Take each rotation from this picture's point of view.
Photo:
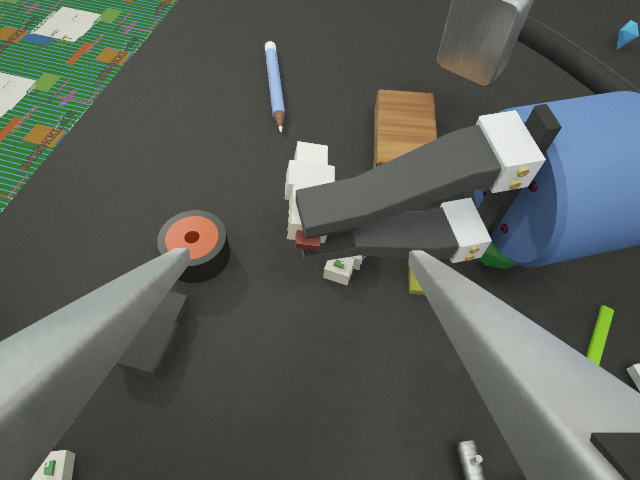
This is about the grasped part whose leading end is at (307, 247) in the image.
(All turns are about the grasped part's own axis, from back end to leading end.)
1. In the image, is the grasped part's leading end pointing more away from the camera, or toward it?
toward
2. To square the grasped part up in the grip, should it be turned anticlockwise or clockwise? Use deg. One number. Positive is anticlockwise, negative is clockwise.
+9
